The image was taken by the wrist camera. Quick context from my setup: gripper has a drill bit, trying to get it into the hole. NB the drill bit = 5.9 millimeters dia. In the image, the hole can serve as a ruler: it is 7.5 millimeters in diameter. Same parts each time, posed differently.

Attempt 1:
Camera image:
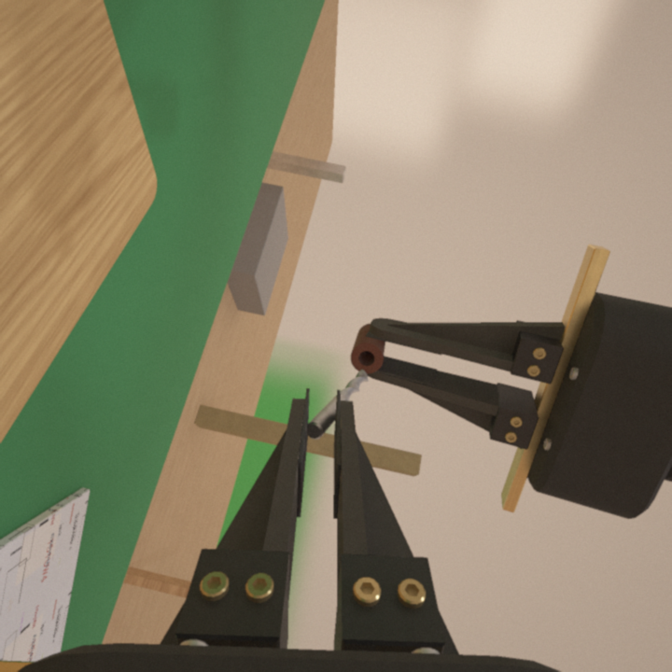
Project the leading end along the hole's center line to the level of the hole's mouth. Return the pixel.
(366, 367)

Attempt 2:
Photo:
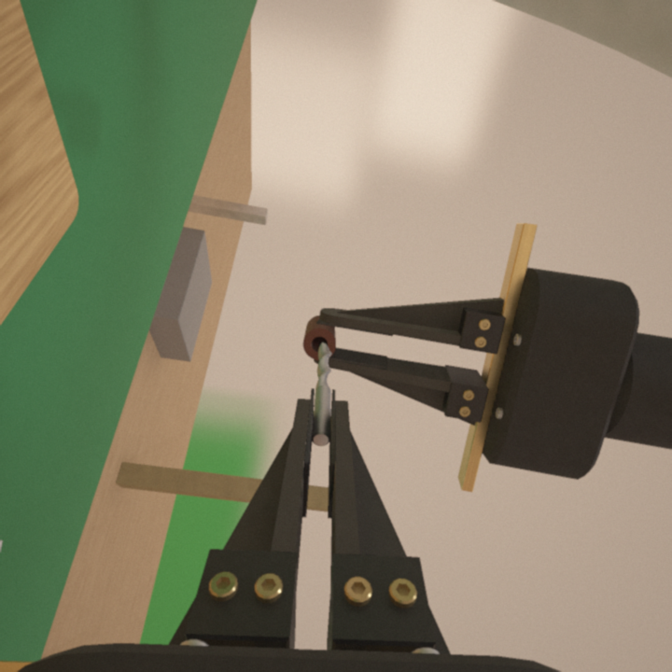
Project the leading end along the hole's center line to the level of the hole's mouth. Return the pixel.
(325, 344)

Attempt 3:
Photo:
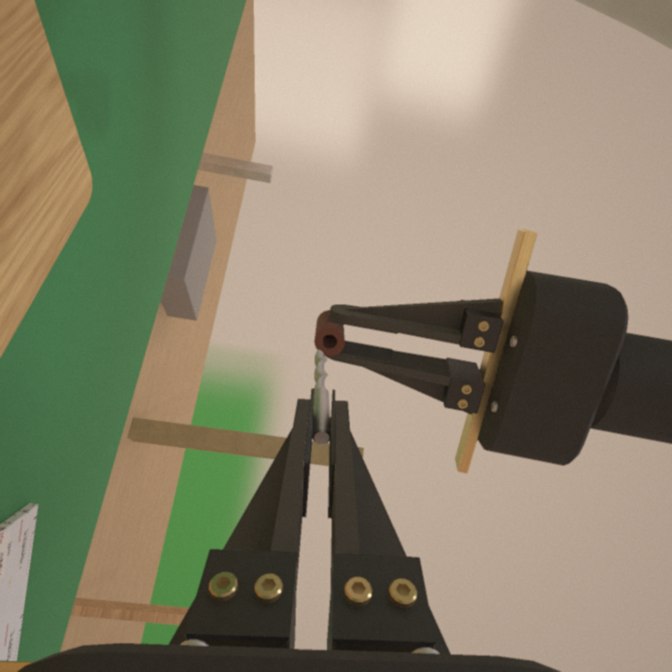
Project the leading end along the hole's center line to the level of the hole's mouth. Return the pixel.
(322, 338)

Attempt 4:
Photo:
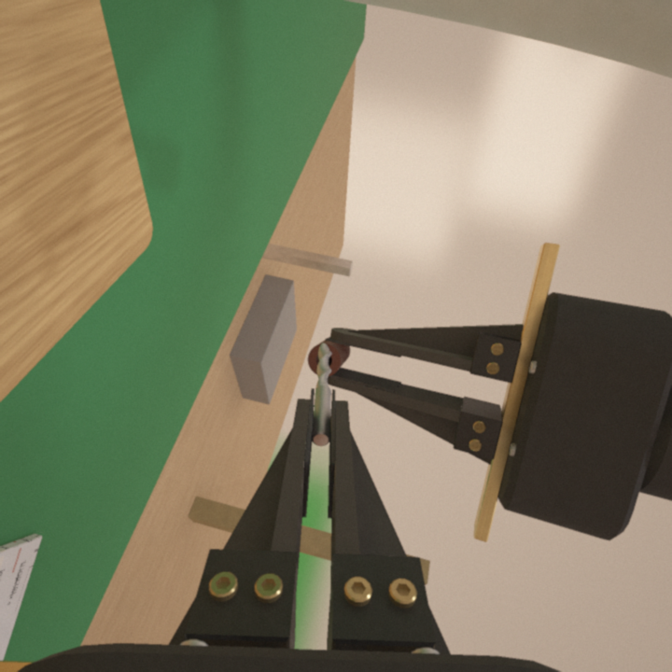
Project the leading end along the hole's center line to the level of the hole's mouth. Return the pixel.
(326, 347)
